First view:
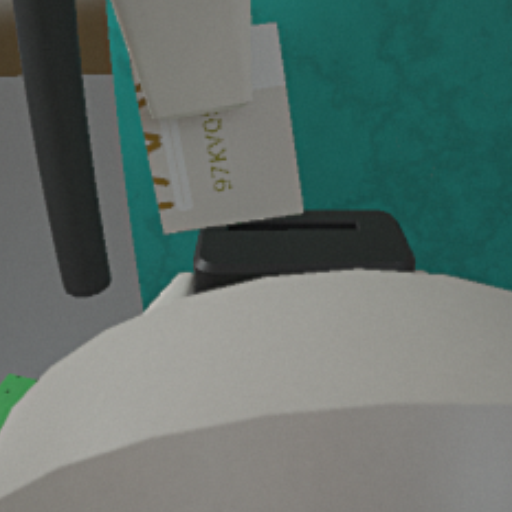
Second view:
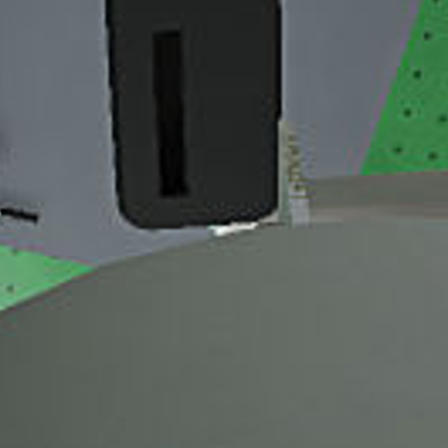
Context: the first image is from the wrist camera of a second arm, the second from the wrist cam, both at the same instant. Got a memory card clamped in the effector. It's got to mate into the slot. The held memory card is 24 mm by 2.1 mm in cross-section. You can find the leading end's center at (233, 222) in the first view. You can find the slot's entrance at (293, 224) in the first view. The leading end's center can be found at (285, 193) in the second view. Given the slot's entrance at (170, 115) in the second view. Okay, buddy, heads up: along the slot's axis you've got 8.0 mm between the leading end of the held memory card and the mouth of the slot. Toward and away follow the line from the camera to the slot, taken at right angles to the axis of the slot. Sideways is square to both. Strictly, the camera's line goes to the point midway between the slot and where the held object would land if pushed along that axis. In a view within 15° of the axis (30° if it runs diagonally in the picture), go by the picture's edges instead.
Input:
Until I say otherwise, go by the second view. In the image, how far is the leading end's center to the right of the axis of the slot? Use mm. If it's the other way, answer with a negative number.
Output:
11
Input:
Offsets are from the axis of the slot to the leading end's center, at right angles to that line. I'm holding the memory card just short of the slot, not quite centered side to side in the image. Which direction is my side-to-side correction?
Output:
Leftward.
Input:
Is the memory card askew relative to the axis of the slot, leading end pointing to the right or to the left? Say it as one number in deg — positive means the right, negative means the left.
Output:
10
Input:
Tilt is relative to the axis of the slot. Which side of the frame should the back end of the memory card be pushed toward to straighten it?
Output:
Right
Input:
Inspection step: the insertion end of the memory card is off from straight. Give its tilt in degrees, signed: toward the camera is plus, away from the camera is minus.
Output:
5°
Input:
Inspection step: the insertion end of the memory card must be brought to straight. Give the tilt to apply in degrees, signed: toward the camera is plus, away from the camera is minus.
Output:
-5°
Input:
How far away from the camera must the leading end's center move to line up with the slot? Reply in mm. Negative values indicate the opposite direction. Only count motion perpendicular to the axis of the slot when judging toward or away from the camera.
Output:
-16
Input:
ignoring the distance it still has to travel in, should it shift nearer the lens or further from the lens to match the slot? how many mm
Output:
nearer the lens, 16 mm
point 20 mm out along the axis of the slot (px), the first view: (294, 128)
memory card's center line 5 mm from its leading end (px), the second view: (287, 209)
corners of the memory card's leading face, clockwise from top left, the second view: (277, 119), (292, 118), (291, 262), (278, 262)
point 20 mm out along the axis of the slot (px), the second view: (181, 151)
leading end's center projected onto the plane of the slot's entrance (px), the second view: (275, 177)
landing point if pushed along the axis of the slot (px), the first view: (235, 263)
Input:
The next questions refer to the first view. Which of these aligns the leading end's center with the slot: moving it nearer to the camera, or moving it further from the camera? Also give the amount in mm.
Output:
further, 16 mm
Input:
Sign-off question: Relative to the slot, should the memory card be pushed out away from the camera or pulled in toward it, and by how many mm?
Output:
Out away from the camera, 16 mm
